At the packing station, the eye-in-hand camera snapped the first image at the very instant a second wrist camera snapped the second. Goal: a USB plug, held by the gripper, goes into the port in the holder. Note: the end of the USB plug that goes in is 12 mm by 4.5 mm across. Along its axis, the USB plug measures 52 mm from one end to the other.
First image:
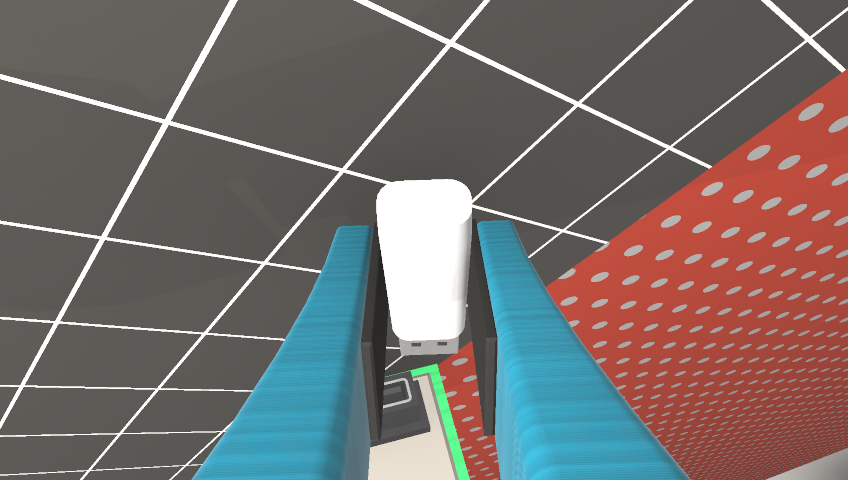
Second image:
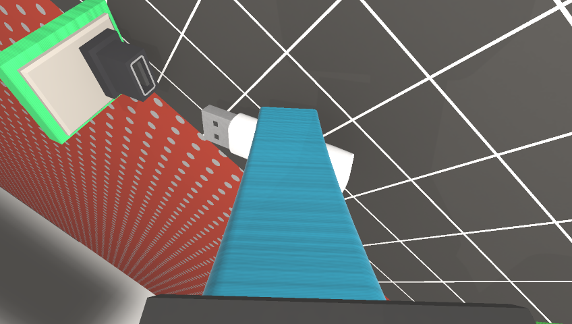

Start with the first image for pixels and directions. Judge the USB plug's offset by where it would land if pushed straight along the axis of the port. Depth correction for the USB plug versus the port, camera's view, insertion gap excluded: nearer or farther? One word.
nearer
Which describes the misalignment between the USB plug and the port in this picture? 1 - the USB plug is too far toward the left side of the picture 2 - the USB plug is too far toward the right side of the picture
2
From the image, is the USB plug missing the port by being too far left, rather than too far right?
No
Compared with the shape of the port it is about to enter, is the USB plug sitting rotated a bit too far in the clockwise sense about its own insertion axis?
Yes
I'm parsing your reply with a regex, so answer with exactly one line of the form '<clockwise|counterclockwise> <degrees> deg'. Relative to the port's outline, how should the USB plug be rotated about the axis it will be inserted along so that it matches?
counterclockwise 12.7 deg
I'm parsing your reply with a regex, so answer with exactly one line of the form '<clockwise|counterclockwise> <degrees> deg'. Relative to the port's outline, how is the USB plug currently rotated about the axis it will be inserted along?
clockwise 12.7 deg
